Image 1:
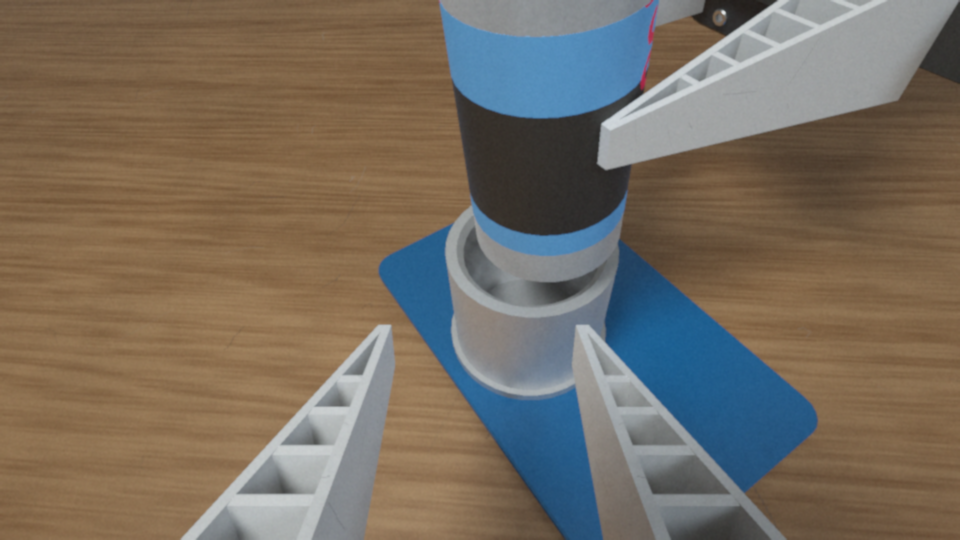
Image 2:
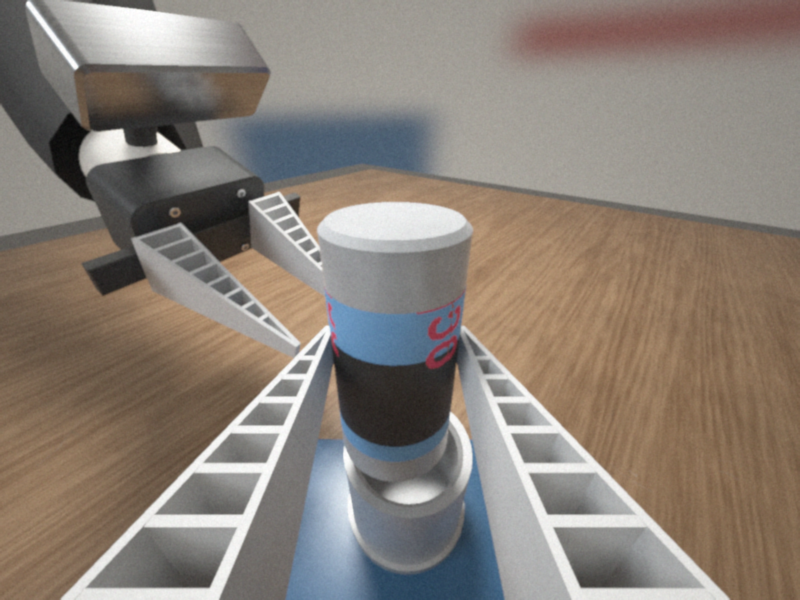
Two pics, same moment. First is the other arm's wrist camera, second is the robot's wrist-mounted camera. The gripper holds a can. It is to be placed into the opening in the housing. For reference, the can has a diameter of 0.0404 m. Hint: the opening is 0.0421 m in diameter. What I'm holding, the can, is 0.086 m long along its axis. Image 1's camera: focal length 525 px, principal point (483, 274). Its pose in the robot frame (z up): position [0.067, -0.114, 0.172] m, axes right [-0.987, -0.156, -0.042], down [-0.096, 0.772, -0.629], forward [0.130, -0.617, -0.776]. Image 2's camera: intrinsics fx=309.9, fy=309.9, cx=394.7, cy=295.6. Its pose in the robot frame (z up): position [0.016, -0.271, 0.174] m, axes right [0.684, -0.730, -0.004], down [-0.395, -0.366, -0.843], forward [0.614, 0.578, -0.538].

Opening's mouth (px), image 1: (531, 246)
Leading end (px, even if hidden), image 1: (547, 229)
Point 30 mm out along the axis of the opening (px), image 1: (534, 169)
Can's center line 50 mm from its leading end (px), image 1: (547, 70)
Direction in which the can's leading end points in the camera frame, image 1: [0.10, 0.60, 0.79]
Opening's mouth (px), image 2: (407, 446)
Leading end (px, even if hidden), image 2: (395, 433)
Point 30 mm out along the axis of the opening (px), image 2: (409, 398)
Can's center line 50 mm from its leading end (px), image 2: (395, 329)
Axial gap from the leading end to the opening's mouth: 10.9 mm
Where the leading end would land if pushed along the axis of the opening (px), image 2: (395, 449)
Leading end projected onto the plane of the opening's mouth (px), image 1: (545, 254)
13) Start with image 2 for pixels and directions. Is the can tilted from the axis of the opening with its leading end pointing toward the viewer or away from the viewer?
Toward
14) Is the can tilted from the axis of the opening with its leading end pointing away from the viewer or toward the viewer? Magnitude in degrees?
Toward, 4°
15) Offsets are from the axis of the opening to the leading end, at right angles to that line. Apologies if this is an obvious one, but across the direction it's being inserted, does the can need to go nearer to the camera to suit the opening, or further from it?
further
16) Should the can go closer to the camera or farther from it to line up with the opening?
Farther
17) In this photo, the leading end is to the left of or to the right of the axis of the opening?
Left
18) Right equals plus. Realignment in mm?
5.2 mm
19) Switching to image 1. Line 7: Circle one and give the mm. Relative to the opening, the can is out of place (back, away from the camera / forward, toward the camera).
Forward, toward the camera, 3.1 mm
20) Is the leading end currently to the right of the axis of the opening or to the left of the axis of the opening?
Right
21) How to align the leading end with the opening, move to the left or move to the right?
Left
